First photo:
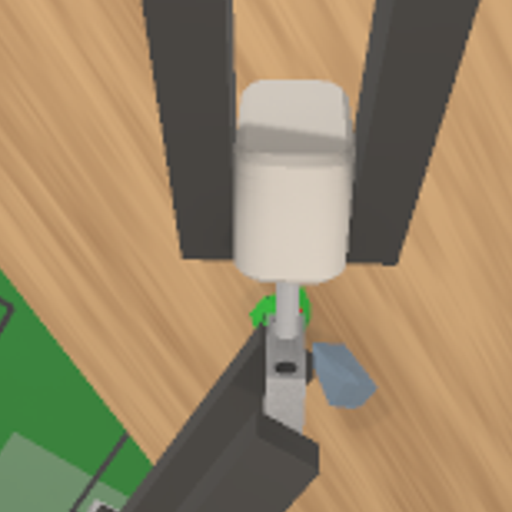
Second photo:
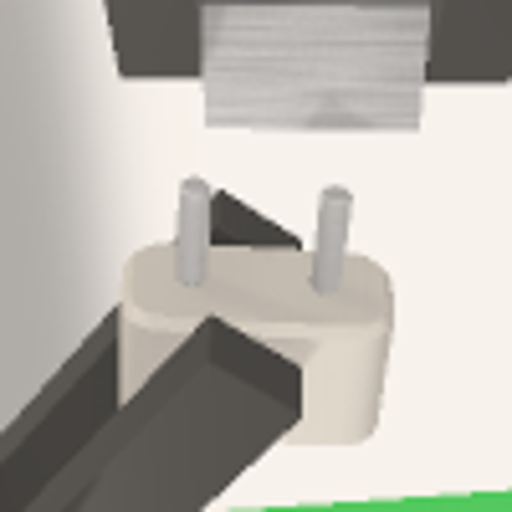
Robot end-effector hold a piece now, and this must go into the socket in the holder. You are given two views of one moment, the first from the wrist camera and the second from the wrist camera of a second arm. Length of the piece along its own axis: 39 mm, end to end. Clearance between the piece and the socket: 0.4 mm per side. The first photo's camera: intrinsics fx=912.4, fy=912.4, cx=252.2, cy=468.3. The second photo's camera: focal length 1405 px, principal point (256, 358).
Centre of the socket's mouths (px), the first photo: (285, 344)
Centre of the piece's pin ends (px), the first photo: (286, 309)
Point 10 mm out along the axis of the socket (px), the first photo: (287, 302)
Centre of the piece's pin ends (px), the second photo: (266, 188)
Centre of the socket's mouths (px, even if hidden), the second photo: (311, 113)
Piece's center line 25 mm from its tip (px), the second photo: (254, 331)
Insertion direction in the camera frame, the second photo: [0.00, -0.76, -0.65]
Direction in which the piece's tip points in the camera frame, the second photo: [0.06, -0.76, -0.65]
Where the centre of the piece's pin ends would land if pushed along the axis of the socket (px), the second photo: (266, 113)
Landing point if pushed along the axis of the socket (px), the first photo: (284, 358)
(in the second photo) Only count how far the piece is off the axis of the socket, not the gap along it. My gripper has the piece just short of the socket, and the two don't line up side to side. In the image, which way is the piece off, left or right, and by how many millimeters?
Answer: Left, 6 mm
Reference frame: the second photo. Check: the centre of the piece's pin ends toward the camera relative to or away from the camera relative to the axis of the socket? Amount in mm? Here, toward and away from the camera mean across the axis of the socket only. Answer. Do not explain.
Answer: 0 mm
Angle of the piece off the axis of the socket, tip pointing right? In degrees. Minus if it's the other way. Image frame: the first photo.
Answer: 0
